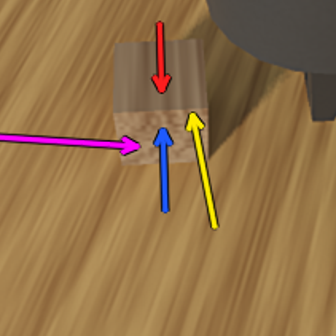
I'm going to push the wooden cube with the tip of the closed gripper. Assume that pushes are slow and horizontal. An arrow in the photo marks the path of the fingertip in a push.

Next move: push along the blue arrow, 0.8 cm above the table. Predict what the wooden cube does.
It slides along with almost no turn.
